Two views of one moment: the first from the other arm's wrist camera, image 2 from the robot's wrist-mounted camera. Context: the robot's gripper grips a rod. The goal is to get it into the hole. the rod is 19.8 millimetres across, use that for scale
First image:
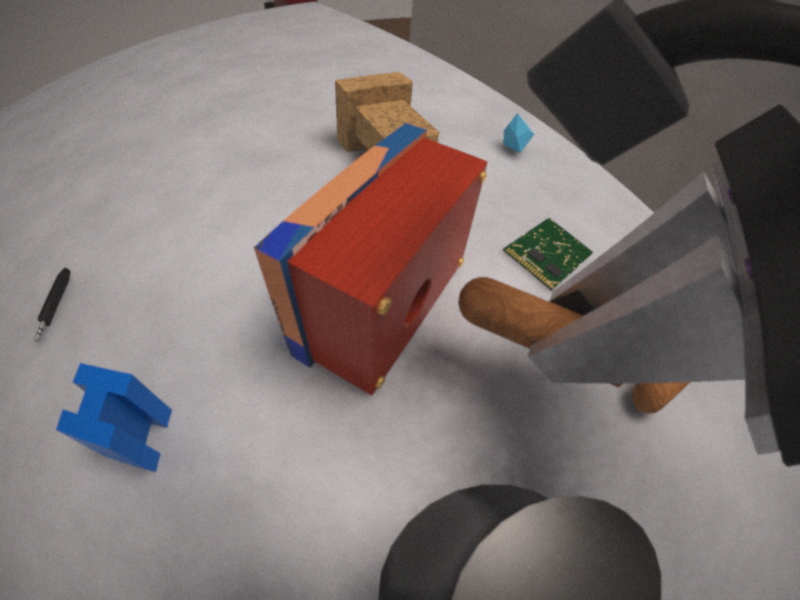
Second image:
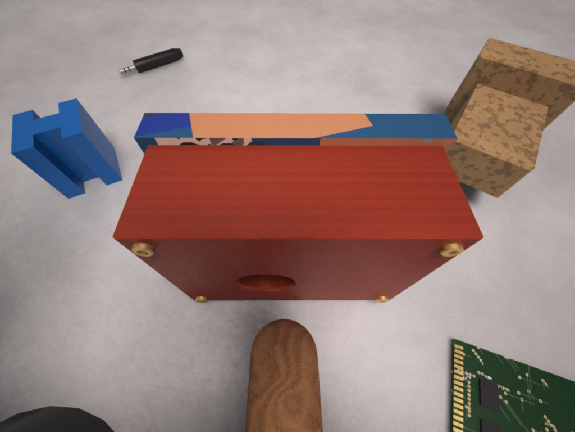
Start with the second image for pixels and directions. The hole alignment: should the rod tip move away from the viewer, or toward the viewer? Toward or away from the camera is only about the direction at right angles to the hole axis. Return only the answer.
away
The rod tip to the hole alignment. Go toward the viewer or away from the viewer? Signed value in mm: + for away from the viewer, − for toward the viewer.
+9.8
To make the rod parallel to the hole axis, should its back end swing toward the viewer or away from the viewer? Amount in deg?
6 deg away
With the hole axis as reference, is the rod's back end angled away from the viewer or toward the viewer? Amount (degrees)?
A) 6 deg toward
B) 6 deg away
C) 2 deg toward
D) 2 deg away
A
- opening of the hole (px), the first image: [418, 302]
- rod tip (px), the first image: [460, 292]
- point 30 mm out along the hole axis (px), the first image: [483, 335]
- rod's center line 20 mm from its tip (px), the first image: [507, 311]
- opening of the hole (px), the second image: [266, 283]
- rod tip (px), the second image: [283, 320]
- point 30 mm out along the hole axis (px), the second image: [262, 377]
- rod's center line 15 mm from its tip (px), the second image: [283, 376]
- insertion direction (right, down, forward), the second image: [0.00, -0.85, 0.52]
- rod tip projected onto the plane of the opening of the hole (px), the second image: [284, 275]
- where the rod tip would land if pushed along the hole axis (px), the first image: [429, 277]
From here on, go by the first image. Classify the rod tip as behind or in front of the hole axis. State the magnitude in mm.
3.6 mm in front
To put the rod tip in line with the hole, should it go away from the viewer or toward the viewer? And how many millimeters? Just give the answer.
3.6 mm away
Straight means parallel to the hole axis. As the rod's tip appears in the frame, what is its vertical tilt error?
Tip tilted down
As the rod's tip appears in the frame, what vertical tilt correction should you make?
Tip tilted up
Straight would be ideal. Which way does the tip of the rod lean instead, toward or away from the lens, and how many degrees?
Away from the lens, 5°
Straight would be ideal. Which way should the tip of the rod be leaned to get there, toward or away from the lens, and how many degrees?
Toward the lens, 5°
